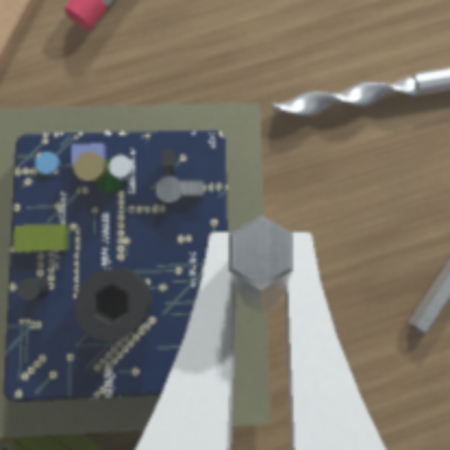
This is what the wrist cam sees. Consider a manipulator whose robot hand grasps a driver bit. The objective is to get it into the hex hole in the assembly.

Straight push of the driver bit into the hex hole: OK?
No. Swing the driver bit's tail end 3 degrees to the right and 6 degrees toward the bottom of the picture, pivoting on its tip. Turn it 2 degrees anticlockwise, as seen from its tail end. Shift the driver bit 28.4 mm to the left and 2.0 mm toward the bottom of the picture. Then push it straight in.
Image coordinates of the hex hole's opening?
[110, 304]
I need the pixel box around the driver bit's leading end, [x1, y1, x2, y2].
[246, 279, 274, 310]
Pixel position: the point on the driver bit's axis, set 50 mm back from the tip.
[260, 260]
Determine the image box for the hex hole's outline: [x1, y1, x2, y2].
[94, 286, 126, 321]
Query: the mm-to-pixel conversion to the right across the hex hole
5.3
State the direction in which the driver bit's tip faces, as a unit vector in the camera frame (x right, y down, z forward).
[0.00, 0.30, 0.95]
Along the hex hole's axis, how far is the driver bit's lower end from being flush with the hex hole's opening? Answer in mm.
Hard to tell when looking along the axis: probably 5 to 18 mm. A side view would help.
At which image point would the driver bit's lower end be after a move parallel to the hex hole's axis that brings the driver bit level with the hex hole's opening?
[257, 292]
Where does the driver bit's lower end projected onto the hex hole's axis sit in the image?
[99, 307]
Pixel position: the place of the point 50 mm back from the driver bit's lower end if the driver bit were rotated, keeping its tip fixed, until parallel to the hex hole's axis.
[289, 313]
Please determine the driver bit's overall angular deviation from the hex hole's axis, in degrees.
7 degrees
